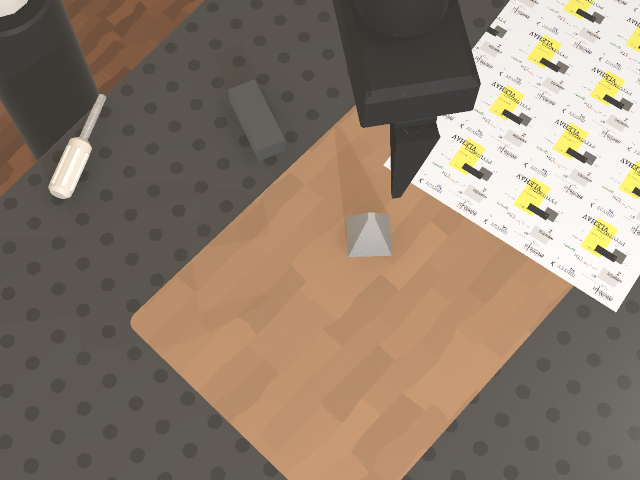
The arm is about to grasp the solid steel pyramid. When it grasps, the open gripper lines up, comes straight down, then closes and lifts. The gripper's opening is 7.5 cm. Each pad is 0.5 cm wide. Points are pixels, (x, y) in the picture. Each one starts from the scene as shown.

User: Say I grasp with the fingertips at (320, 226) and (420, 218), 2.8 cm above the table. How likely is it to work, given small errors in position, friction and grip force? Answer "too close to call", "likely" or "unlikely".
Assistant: likely

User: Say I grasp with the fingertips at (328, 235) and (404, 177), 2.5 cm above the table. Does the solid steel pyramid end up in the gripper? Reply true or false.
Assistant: false

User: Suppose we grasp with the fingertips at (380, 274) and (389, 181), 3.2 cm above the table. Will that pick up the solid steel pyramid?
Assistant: No
